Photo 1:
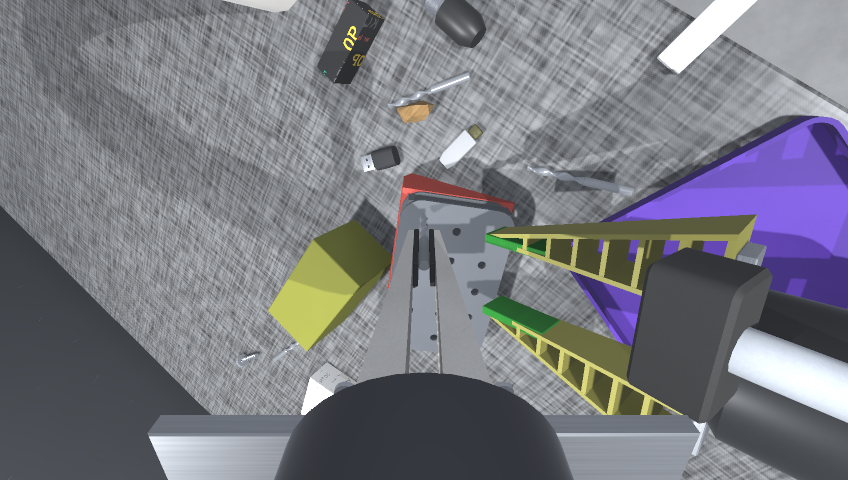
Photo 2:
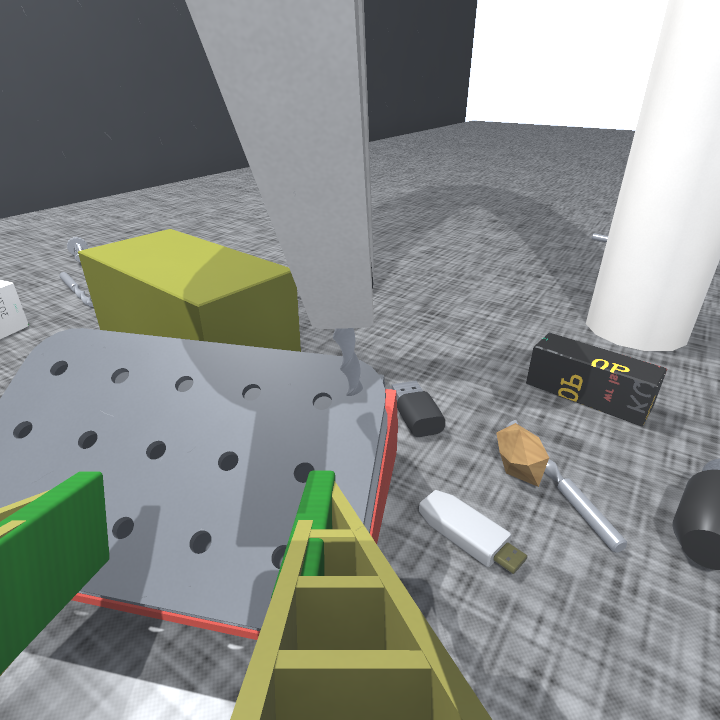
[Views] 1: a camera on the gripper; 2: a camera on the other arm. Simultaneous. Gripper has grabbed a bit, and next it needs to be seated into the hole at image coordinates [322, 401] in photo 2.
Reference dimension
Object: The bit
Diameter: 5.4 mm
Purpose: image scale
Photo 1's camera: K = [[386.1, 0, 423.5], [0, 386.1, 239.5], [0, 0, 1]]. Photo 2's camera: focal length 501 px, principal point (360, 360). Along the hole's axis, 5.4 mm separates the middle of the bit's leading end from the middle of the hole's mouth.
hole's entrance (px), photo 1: (423, 227)
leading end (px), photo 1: (423, 216)
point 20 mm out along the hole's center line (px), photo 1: (424, 240)
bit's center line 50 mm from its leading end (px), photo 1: (423, 252)
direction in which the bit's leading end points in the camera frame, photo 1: [0.00, -0.43, 0.90]
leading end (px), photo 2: (354, 391)
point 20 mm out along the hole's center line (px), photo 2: (310, 364)
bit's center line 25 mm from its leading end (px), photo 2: (344, 337)
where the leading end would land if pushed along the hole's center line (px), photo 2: (356, 400)
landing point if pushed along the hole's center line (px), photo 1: (423, 212)
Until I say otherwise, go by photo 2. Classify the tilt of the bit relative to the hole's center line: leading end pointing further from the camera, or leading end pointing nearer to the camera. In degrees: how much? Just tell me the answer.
nearer, 1.7°
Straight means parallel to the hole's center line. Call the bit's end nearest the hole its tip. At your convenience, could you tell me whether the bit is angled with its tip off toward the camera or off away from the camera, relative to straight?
Toward
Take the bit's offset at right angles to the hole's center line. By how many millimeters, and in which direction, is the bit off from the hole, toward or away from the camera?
2.5 mm toward the camera
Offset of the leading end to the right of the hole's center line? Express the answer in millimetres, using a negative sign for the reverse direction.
9.6
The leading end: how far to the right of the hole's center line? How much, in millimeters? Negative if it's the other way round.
9.6
